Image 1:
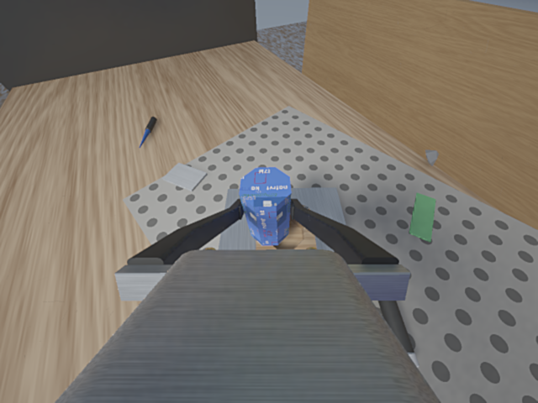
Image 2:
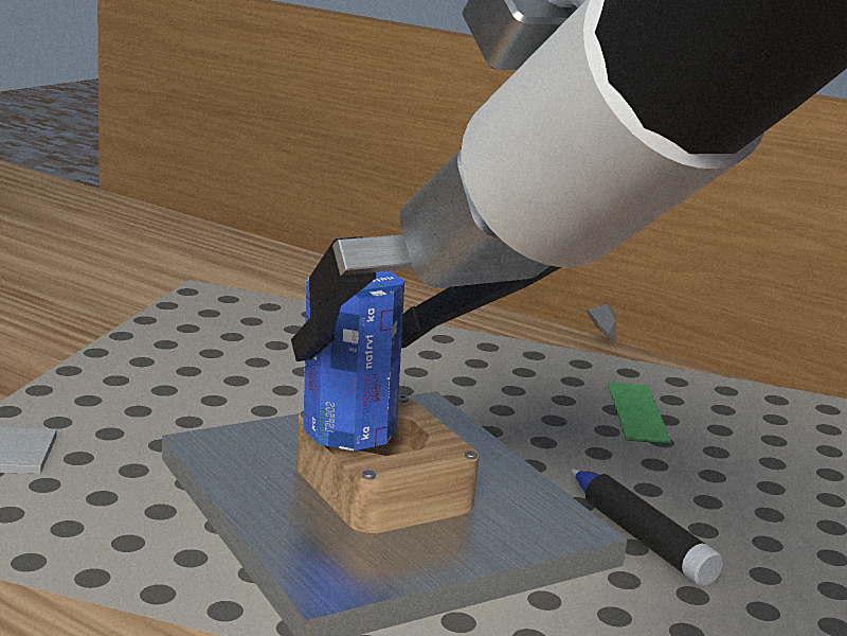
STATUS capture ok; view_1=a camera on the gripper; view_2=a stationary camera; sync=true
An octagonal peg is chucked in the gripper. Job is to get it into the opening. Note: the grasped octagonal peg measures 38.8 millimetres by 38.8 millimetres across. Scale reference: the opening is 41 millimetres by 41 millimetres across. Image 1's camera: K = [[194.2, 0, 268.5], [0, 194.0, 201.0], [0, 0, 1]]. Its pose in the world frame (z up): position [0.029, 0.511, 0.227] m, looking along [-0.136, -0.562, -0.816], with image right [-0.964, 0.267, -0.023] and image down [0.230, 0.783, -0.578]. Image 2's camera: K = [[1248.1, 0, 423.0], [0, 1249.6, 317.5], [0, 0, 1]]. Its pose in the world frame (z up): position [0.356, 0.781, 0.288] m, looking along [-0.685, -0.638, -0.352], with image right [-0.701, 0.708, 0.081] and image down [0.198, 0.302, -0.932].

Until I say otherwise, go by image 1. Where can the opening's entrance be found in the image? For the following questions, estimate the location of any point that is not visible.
[284, 230]

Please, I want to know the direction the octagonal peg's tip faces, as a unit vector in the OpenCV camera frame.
[0.05, 0.58, 0.82]

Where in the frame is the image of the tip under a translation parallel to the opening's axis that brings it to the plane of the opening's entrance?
[269, 229]

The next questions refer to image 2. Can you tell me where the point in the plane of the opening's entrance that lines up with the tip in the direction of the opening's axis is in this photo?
[349, 437]

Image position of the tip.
[350, 428]

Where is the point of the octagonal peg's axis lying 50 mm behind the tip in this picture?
[354, 325]

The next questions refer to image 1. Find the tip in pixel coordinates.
[269, 228]

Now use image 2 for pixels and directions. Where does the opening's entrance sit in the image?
[381, 432]

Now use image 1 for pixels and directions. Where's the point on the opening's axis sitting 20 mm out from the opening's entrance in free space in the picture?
[285, 221]

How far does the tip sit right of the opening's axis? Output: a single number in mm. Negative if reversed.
-16.0

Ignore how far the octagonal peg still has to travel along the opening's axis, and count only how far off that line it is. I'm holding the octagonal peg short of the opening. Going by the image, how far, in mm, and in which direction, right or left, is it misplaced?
16.0 mm, left

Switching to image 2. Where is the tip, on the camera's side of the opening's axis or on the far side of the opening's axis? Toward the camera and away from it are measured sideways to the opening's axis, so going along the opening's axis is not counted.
camera's side
